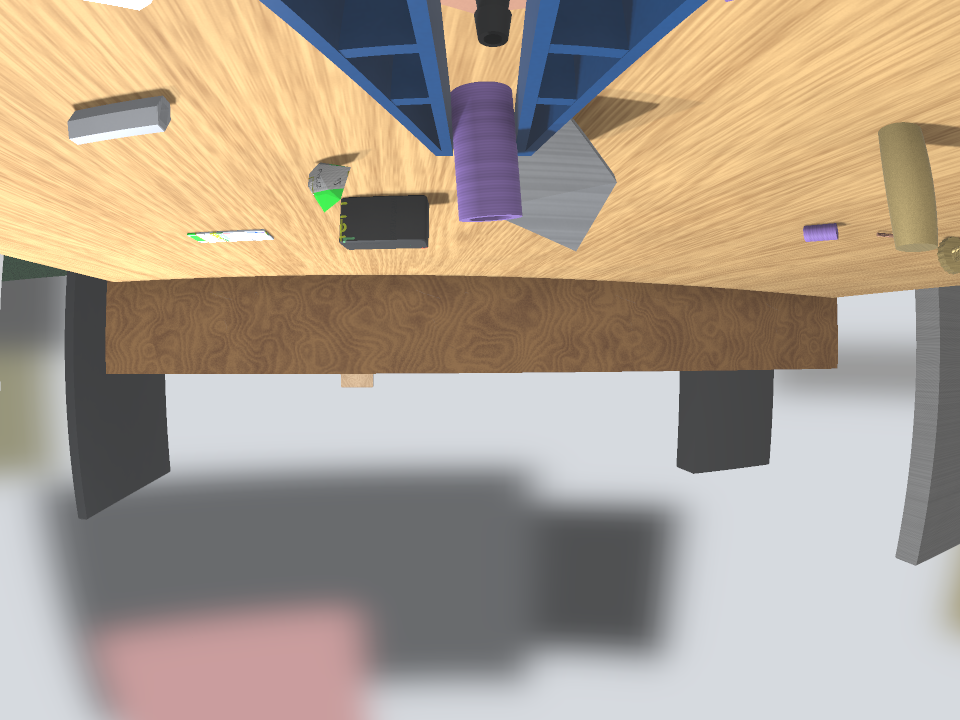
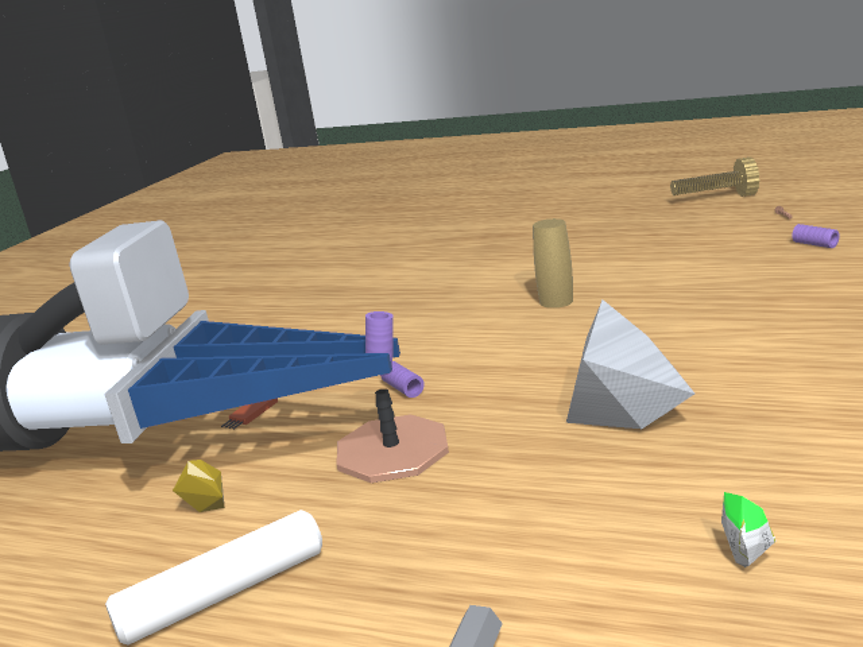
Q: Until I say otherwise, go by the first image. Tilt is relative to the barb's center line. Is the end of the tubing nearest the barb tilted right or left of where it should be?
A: left
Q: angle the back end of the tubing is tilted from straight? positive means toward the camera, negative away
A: -9°
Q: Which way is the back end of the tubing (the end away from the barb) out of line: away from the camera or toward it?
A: Away from the camera
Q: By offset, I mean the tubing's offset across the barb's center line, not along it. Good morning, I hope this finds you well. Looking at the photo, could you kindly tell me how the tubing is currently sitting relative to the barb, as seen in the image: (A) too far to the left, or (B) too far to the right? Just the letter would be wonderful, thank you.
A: A
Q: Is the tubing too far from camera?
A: Yes
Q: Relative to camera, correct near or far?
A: Near
